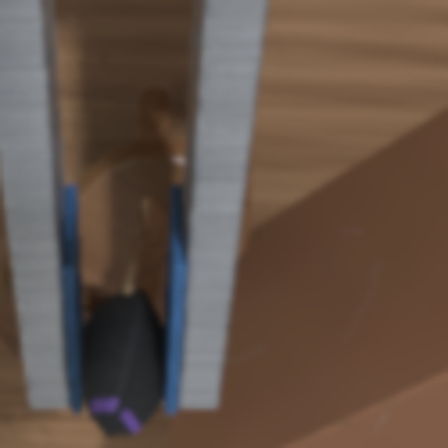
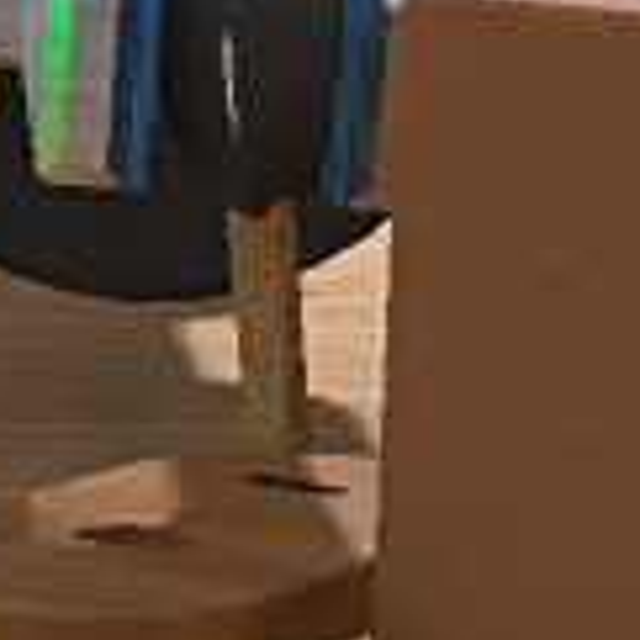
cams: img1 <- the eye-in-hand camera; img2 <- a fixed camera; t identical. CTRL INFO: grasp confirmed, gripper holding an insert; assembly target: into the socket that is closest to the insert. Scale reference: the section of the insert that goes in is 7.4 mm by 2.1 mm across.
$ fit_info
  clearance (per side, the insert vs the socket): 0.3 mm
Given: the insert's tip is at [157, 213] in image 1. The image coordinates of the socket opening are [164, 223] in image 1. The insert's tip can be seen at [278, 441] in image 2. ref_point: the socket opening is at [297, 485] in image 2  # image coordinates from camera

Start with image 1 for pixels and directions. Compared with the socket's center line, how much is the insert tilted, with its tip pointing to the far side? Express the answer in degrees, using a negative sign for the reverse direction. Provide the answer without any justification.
-9
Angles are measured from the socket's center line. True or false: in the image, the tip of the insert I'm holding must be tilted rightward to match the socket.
False
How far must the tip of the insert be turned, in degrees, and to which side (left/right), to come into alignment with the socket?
7 degrees, left
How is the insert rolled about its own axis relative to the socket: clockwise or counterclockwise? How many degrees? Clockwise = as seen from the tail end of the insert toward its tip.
Clockwise, 31°
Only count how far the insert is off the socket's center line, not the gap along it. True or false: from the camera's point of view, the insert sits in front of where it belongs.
True
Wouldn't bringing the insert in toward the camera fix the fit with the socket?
No
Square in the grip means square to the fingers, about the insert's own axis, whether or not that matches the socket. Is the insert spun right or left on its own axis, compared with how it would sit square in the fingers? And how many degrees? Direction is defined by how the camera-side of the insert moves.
Left, 25°
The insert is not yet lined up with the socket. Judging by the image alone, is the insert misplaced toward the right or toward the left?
Toward the left
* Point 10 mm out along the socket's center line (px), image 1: [162, 267]
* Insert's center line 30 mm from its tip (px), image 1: [121, 376]
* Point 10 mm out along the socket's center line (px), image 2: [303, 341]
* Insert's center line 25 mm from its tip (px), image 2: [249, 89]
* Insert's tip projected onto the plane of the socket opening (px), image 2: [277, 473]
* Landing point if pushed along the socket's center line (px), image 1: [158, 203]
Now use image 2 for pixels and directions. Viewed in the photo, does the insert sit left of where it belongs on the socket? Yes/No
Yes
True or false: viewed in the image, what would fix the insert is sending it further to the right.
True
